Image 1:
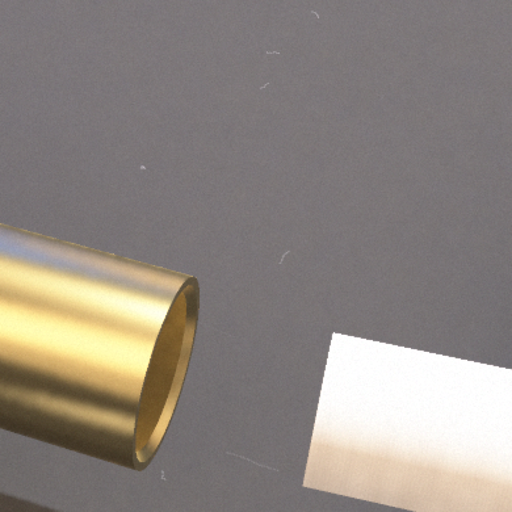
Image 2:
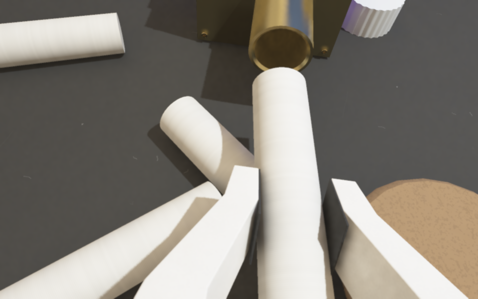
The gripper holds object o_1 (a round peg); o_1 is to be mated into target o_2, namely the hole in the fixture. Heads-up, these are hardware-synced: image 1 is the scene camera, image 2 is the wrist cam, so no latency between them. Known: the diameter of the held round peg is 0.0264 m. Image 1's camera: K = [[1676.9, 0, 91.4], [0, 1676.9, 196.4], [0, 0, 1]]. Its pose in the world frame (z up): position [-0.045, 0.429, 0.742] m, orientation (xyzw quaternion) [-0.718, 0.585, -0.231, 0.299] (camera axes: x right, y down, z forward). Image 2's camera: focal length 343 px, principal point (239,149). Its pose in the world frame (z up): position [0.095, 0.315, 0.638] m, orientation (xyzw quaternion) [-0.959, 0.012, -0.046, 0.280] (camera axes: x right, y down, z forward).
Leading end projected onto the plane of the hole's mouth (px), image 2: (281,49)
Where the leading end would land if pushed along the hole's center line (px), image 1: (167,365)
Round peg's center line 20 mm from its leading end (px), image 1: (436,434)
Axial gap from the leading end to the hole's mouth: 27 mm
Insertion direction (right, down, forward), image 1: [-0.93, -0.25, 0.27]
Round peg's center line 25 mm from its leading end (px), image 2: (282,128)

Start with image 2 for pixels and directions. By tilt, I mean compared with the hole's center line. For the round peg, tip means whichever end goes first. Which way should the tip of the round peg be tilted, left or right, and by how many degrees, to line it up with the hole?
Right, 6.3 degrees

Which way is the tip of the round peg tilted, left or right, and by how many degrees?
Left, 6.3 degrees

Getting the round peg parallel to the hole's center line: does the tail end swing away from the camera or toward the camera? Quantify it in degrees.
2.9° toward
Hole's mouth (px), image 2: (280,53)
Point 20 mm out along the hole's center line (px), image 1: (277,405)

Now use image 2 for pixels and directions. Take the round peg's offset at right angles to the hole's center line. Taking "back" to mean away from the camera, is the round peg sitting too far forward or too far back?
too far forward

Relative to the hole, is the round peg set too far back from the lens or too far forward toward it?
Too far forward toward the lens, 2 mm.
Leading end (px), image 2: (278,86)
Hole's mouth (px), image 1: (167,373)
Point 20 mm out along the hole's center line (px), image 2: (278,79)
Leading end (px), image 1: (318,409)
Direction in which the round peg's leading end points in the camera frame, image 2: [0.00, -0.86, 0.51]

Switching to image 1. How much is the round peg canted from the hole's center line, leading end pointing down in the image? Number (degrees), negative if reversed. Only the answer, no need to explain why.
4.1

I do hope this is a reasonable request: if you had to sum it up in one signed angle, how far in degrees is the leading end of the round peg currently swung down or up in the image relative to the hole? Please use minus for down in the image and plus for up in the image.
-4.1°

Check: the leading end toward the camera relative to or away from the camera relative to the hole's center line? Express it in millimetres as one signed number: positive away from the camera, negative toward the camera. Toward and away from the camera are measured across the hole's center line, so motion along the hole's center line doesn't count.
-2

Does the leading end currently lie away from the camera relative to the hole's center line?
No
